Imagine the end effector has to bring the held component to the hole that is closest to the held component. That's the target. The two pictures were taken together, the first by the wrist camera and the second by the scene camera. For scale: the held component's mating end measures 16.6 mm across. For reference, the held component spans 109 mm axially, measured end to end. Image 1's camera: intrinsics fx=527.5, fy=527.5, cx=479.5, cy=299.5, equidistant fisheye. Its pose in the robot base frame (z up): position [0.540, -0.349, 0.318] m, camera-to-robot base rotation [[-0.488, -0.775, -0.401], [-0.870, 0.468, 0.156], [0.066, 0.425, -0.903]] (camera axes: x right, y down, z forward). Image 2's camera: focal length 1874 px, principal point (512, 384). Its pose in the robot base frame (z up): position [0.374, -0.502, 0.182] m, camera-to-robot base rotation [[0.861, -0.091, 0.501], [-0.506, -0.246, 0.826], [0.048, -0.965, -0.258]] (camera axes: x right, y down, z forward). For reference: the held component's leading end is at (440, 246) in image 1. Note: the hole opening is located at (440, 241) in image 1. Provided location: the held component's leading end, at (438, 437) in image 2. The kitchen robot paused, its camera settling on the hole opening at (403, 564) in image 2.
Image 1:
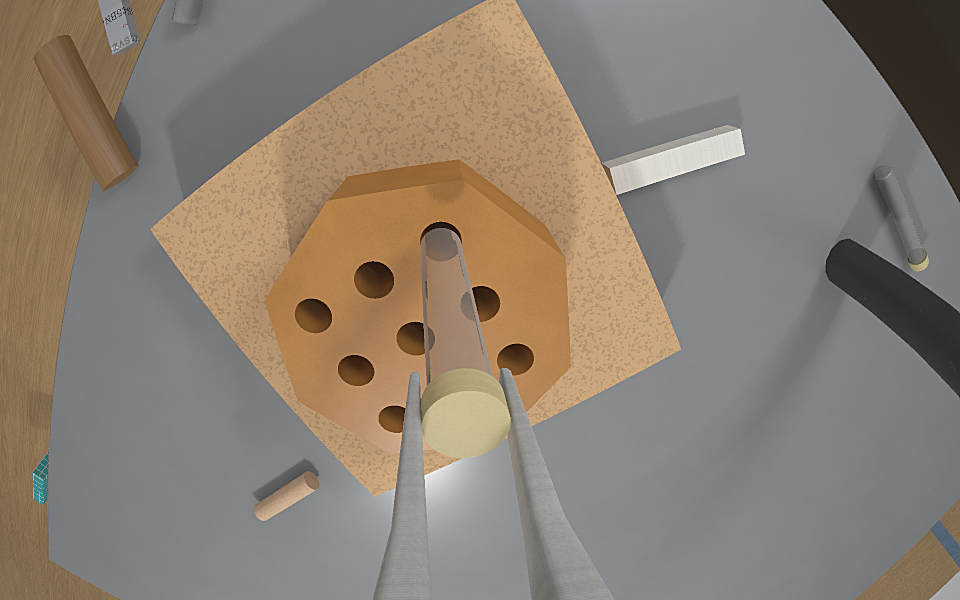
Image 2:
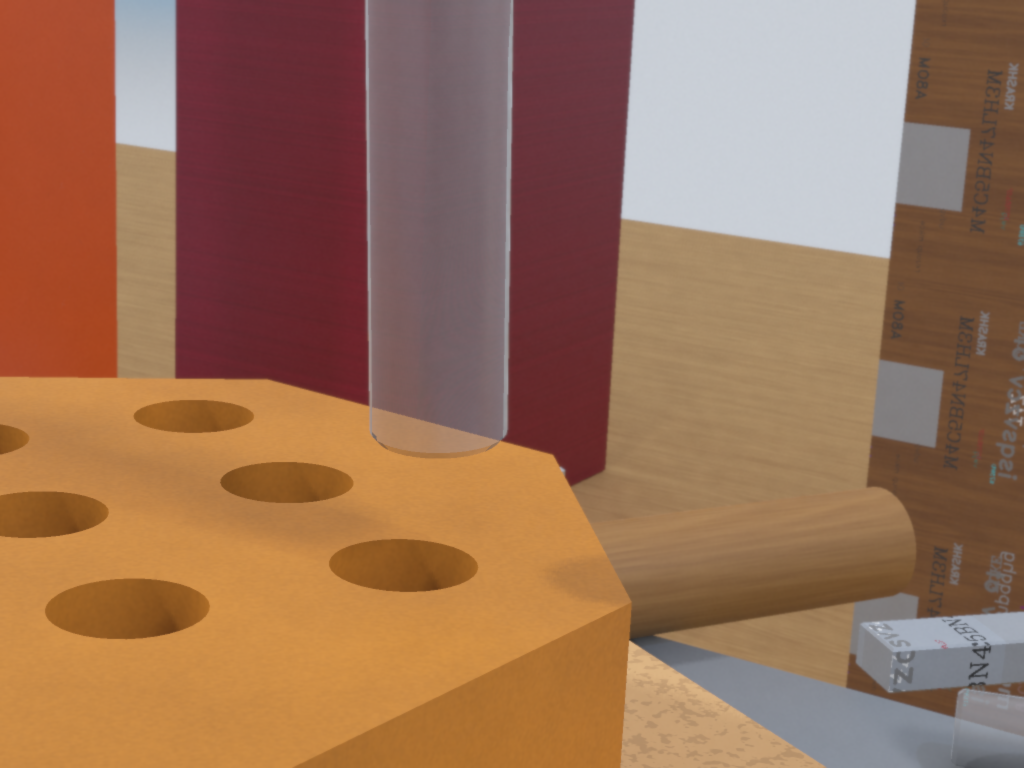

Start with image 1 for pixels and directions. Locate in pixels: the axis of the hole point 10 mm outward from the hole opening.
(440, 249)
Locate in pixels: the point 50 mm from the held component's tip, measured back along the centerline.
(448, 303)
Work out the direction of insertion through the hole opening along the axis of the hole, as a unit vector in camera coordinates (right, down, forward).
[-0.07, -0.42, 0.90]
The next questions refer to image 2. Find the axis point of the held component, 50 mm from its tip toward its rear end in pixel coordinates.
(439, 18)
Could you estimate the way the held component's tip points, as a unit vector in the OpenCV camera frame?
[-0.01, 0.95, 0.31]
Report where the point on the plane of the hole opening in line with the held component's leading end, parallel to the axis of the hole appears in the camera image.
(433, 565)
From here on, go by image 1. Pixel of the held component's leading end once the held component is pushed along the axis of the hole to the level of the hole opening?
(440, 233)
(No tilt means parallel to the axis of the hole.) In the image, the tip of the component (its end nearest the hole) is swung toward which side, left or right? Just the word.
left
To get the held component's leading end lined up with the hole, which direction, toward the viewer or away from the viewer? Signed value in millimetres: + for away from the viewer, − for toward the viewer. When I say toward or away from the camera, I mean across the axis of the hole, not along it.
4
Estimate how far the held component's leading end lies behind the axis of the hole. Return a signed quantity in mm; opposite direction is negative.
-4
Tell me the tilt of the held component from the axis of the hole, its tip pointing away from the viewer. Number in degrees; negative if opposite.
-2
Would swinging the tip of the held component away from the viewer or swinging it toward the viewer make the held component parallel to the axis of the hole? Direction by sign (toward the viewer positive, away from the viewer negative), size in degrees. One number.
-2
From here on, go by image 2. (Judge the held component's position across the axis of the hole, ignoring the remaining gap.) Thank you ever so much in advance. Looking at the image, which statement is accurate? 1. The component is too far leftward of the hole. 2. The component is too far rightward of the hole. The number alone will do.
2
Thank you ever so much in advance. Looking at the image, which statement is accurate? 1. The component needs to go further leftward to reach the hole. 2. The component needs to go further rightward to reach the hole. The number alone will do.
1
